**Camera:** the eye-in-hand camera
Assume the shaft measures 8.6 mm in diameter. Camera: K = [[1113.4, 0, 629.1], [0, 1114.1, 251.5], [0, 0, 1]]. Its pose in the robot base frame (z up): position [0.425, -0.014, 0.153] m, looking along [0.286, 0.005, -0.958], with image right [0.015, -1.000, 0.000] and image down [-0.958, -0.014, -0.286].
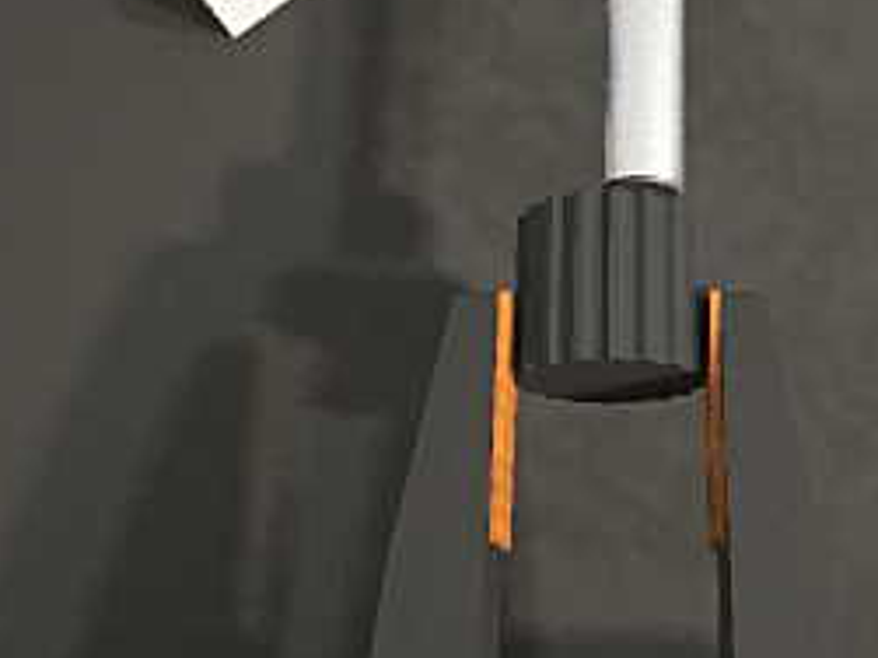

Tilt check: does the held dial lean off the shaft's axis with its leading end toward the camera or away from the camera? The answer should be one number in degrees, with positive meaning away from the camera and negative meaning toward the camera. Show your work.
If it were straight, the held dial would be seen about 72° from end-on
It's seen about 68° from end-on
Its back end leans 72 - 68 = 4° toward the camera, so its leading end points away from the camera
Answer: 4

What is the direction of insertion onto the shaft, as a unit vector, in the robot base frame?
[1.00, 0.00, 0.00]

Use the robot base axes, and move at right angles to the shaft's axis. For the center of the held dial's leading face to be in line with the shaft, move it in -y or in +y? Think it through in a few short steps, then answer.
Move right ≈ 3.4 mm, along [0.00, -1.00, -0.01]
Move away from the camera ≈ -3.7 mm, along [0.00, 0.01, -1.00]
y: 3.4 × -1.0 + -3.7 × 0.01 = -3.4 mm
Answer: -y

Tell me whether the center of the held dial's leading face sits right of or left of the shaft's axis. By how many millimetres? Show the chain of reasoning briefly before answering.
Leading end at (611, 224), shaft at (643, 193)
Gap along the axis ≈ 2.4 mm
Pushed straight on, it lands at (611, 204)
Its miss has a component of 31.9 px left
Scale that way ≈ 9.27 px/mm
Offset = 31.9 / 9.27 = 3.4 mm
Answer: left, 3.4 mm

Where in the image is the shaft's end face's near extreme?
(644, 181)

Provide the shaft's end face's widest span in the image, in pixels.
70 px

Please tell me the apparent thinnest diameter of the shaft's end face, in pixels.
24 px

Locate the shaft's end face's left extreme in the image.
(608, 193)

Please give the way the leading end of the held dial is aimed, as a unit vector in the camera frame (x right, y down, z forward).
[0.00, -0.94, 0.35]

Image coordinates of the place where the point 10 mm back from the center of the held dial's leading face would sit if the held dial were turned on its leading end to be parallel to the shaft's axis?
(609, 314)

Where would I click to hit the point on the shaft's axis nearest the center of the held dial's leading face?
(643, 214)

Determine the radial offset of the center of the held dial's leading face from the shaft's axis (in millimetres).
5.0 mm
